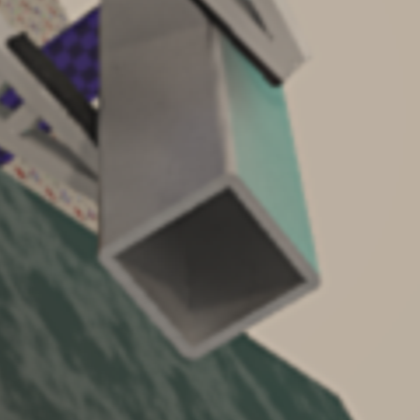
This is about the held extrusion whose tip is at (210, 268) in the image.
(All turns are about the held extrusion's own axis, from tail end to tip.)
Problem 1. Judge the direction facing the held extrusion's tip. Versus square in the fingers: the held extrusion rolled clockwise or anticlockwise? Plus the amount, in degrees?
Clockwise, 12 deg

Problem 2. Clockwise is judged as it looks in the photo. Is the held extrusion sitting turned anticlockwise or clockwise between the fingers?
Clockwise

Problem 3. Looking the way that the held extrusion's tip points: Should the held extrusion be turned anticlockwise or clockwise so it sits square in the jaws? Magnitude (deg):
Clockwise, 12 deg
